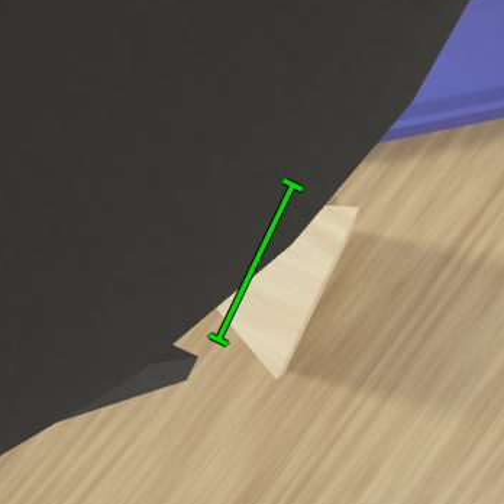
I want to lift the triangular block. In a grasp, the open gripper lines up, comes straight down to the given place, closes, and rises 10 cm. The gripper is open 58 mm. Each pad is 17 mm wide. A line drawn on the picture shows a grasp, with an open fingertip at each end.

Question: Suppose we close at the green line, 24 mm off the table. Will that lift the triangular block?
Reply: Yes
